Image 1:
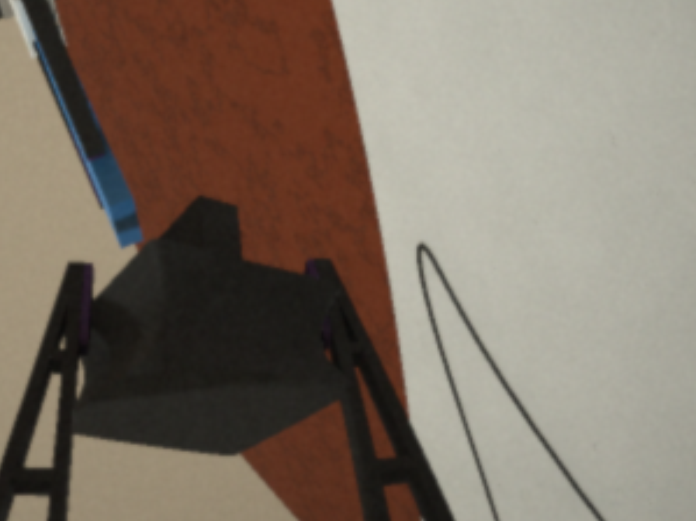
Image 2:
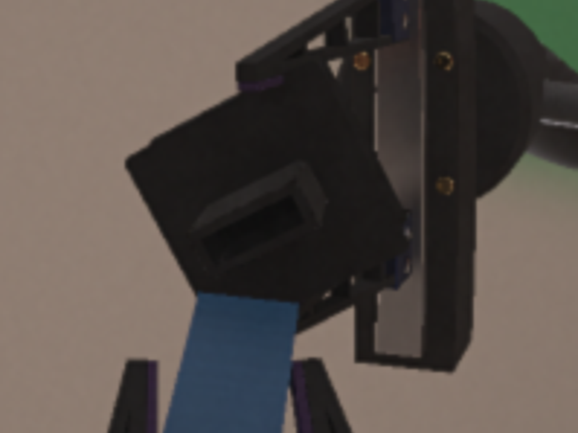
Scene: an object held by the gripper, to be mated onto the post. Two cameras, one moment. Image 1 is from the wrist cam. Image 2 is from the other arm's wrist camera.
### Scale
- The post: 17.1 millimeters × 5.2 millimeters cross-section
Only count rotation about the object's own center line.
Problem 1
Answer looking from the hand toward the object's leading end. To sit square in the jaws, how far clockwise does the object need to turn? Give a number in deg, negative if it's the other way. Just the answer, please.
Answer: -26.1
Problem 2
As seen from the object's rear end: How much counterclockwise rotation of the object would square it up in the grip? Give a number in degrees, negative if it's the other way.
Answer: 26.1
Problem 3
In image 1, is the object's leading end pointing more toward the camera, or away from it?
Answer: away
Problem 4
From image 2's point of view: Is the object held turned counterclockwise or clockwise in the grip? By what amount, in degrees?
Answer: 26.1° counterclockwise
